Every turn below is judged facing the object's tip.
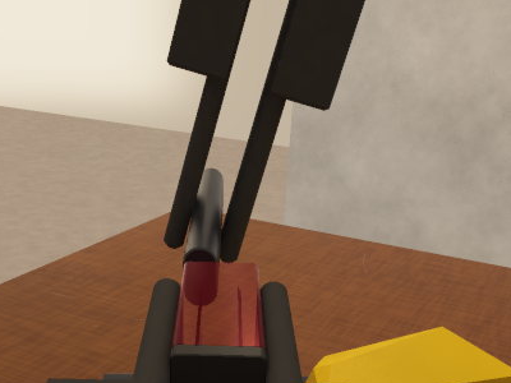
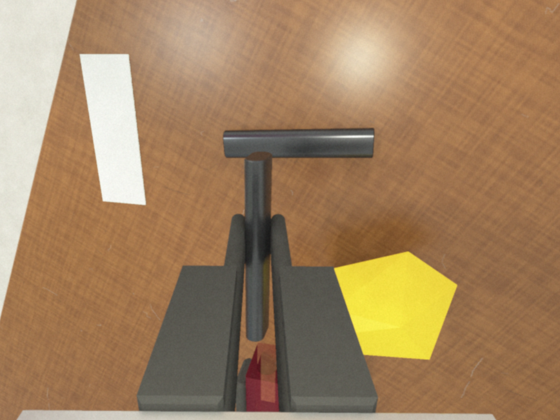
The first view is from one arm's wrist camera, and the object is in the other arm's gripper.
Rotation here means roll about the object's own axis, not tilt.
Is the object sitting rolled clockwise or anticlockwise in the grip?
anticlockwise

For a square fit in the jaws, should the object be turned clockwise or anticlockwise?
clockwise
